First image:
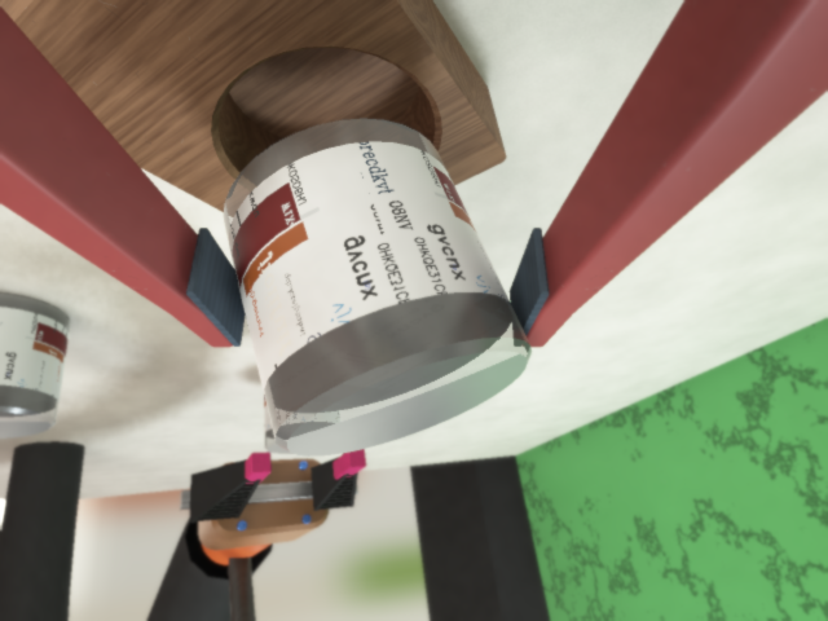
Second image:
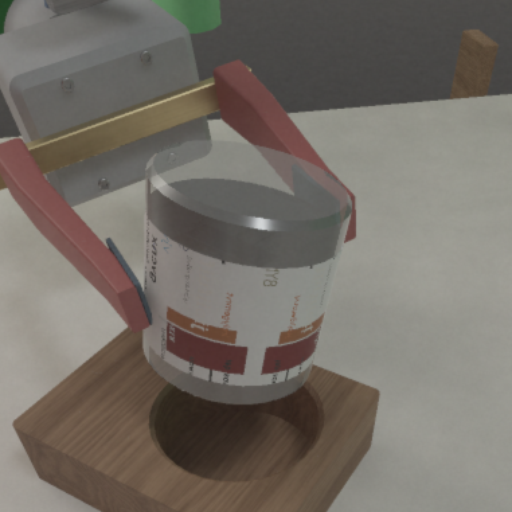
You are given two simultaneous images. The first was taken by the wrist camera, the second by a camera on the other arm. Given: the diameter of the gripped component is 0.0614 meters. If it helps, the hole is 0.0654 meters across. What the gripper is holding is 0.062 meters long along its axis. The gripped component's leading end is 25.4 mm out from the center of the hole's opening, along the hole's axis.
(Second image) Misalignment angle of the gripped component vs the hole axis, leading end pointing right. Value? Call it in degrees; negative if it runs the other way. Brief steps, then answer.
Leading end at (228, 354)
50 mm back along its center line: (247, 218)
If it were straight, that would be at (217, 223)
The difference has a component of 30.7 px right
At about 3.28 px/mm, that's 30.7 / 3.28 = 9.4 mm
Its back end leans asin(9.4 / 50) = 11° that way, so its leading end points left
Answer: -11

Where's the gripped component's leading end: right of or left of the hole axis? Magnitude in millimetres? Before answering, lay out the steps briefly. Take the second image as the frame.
Leading end at (228, 354), hole at (237, 414)
Gap along the axis ≈ 25.4 mm
Pushed straight in, it lands at (233, 405)
Its miss has a component of 3.3 px left
Scale that way ≈ 2.52 px/mm
Offset = 3.3 / 2.52 = 1.3 mm
Answer: 1.3 mm left

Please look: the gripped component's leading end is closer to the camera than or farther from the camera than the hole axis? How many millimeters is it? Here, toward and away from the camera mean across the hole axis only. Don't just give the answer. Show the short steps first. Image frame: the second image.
The second image: leading end at (228, 354), hole at (237, 414)
The first image: leading end at (337, 201), hole at (331, 145)
Let g be the gap along the axis, d the offset away from the second image's camera, and s the offset to the right in the second image
s ≈ -1.3 mm
In the second image it looks 21.9 mm out along the axis: 0.71 g + 0.7 d = 21.9
In the first image it looks 14.9 mm out along the axis: 0.73 g - 0.65 d + 0.2 s = 14.9
Solving: g = 25.5 mm, d = 5.4 mm
Answer: 5.4 mm farther

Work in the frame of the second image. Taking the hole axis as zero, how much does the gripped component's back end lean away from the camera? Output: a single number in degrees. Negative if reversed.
+5
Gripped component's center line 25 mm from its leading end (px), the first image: (364, 275)
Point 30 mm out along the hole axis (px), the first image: (338, 226)
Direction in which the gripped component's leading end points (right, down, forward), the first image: [-0.33, -0.86, 0.40]
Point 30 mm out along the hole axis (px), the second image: (232, 354)
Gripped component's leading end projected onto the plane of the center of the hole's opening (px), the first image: (331, 132)
